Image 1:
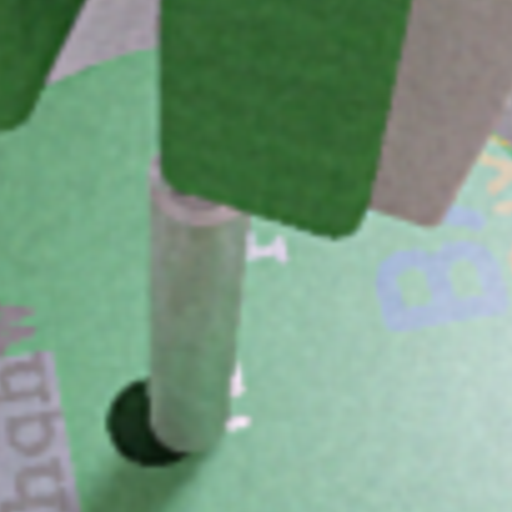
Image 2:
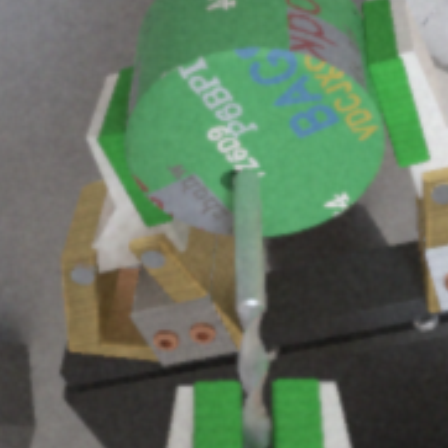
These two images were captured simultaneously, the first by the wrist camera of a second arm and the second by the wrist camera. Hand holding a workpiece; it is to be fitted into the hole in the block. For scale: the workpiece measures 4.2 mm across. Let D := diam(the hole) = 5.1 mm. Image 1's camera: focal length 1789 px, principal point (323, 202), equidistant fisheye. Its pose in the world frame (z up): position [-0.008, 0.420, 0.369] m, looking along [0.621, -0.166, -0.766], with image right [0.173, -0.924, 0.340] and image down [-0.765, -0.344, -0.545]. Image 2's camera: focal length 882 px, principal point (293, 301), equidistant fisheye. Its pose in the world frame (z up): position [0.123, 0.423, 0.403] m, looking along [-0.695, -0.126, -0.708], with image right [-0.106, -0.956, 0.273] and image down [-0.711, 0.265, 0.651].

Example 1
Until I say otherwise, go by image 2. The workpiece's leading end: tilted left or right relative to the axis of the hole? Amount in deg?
left, 1°
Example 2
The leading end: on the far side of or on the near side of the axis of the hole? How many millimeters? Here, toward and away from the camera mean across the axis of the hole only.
near side, 0.8 mm
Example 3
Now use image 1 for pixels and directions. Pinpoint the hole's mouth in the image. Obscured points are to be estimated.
(154, 421)
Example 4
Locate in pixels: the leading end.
(189, 417)
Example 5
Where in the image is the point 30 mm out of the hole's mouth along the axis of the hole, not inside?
(146, 125)
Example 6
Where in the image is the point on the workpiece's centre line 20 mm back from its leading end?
(198, 247)
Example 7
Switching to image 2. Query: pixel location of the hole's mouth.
(235, 180)
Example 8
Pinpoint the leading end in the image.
(246, 177)
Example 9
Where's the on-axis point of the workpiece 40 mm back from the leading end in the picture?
(255, 392)
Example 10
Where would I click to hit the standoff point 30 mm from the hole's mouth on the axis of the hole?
(237, 332)
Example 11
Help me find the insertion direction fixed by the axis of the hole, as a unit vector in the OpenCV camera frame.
[-0.05, -0.80, 0.59]
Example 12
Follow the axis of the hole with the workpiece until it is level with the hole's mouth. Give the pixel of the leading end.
(246, 177)
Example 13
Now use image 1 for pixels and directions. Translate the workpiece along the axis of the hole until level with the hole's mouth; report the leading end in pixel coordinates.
(189, 419)
